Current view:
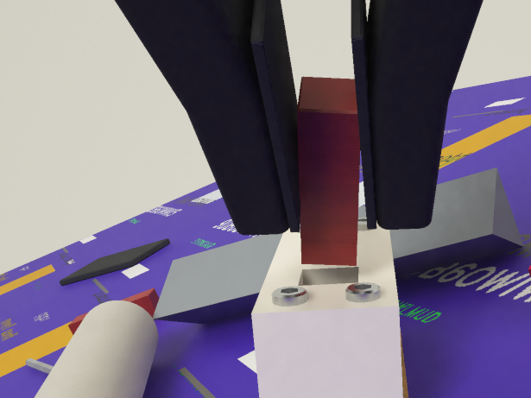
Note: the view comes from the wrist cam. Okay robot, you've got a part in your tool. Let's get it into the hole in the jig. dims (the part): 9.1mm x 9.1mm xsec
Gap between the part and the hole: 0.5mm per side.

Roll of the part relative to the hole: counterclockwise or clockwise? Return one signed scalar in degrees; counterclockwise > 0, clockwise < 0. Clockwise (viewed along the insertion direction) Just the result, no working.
-1
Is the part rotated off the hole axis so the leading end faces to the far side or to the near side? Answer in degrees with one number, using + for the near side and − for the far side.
-28
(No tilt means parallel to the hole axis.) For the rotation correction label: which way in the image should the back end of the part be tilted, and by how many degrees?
Left, 3°
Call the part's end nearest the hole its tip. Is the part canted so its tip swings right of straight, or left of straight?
Left
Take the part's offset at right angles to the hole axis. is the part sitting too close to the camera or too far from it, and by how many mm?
too close to the camera, 1.9 mm
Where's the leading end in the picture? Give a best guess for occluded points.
[330, 247]
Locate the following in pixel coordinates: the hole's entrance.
[329, 275]
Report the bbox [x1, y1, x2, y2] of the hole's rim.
[297, 266, 358, 285]
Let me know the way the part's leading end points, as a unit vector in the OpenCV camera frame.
[-0.06, 0.71, 0.70]
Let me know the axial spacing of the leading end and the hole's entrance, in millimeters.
5.5 mm
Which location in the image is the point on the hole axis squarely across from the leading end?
[327, 245]
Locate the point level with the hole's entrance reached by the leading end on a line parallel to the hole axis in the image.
[332, 278]
